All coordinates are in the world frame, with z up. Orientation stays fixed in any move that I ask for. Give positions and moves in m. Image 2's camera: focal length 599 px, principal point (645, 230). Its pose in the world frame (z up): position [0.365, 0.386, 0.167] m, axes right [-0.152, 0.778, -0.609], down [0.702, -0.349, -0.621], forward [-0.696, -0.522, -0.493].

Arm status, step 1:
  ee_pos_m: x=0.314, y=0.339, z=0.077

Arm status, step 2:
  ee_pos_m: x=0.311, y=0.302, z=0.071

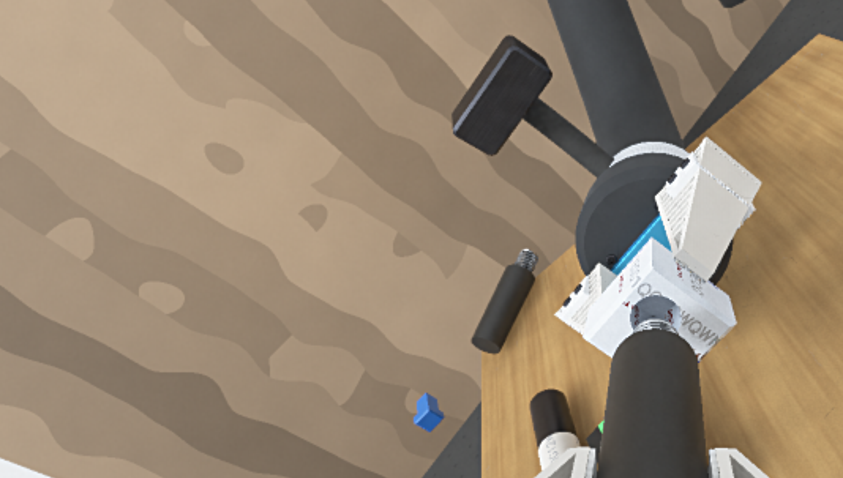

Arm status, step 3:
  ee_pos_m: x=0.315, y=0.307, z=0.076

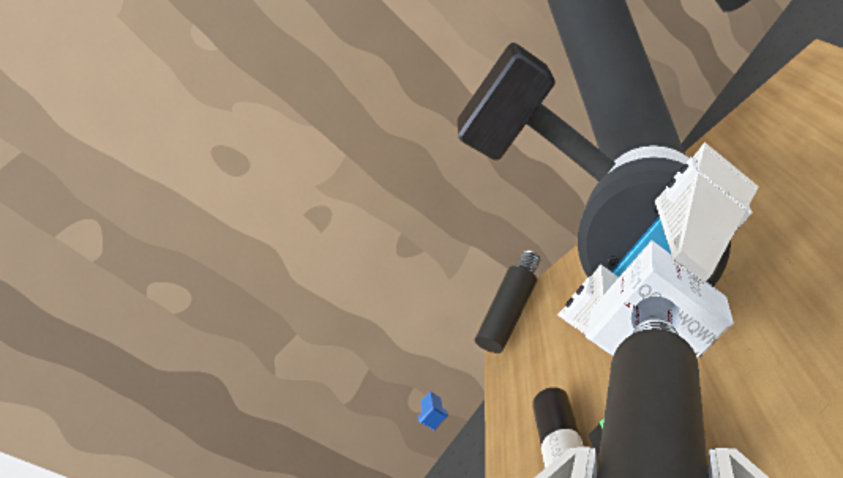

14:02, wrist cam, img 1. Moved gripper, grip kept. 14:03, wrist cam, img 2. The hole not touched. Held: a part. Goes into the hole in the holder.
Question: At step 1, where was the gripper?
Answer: x=0.314, y=0.339, z=0.077
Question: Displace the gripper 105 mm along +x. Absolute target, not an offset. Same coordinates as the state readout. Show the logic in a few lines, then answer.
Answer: Now at x=0.315, y=0.307, z=0.076
Move by x=0.105, y=0.000, z=0.000
x: 0.315 + 0.105 = 0.420
y: 0.307 + 0.000 = 0.307
z: 0.076 + 0.000 = 0.076
Answer: x=0.420, y=0.307, z=0.076
